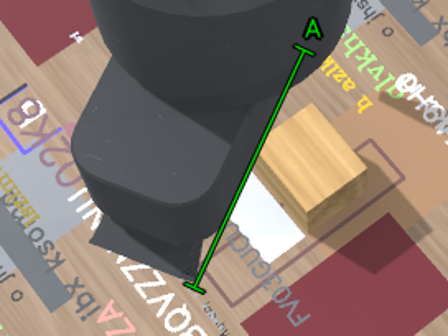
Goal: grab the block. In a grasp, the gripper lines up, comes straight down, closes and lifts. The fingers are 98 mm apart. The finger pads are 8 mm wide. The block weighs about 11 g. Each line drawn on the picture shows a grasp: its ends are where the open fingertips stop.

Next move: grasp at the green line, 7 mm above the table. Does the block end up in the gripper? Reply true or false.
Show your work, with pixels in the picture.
Open fingertips: [194, 287] and [304, 50]
Way in: clear.
The fingers overlap it by 15 mm from their tips.
They only catch its edge, so the first finger pushes it aside.
Answer: false
